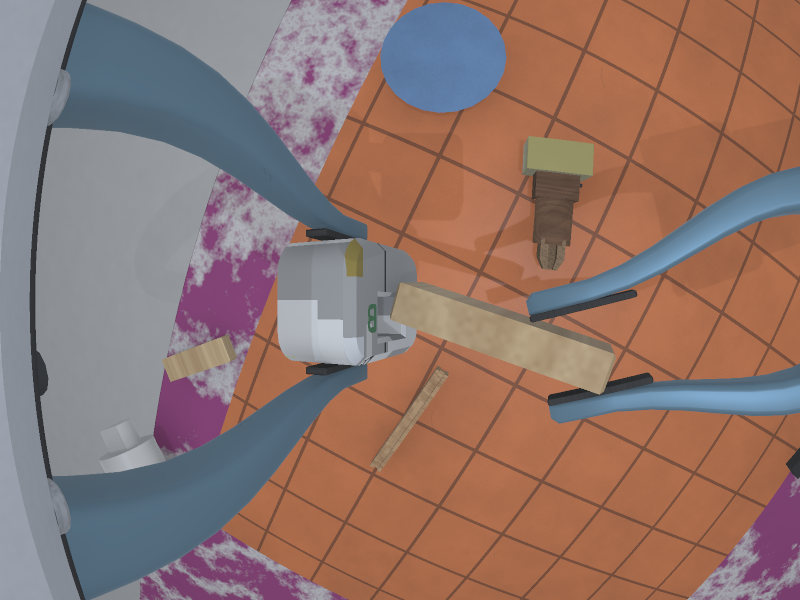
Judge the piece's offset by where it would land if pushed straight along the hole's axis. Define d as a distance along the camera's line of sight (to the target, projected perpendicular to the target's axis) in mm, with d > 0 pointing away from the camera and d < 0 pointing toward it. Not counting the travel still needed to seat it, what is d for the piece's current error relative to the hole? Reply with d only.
4
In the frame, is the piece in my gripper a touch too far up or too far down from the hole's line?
up
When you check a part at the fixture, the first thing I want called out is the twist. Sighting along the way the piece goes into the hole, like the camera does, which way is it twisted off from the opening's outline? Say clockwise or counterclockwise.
counterclockwise
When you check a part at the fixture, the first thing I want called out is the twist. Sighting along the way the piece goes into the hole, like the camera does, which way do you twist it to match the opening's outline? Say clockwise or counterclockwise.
clockwise
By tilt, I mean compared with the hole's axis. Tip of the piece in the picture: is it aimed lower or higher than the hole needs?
higher
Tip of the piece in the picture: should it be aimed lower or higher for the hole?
lower
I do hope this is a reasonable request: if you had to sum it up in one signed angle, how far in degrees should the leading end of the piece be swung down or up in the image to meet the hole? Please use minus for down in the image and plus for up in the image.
-18°
